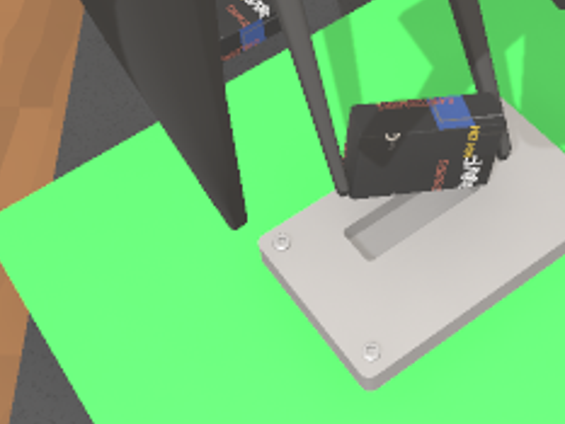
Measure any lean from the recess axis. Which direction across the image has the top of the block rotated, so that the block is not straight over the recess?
Right

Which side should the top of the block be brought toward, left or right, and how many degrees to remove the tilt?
Left, 9°

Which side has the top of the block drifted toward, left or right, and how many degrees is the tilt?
Right, 9°

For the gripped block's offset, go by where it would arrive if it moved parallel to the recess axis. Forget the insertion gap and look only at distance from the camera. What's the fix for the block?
Move it toward the camera.

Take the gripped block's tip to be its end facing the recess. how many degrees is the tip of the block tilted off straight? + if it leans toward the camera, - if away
+7°

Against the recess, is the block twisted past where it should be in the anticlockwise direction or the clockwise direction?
clockwise

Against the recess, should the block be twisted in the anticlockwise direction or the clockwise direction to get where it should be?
anticlockwise

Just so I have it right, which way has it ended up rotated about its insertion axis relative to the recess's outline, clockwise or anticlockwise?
Clockwise
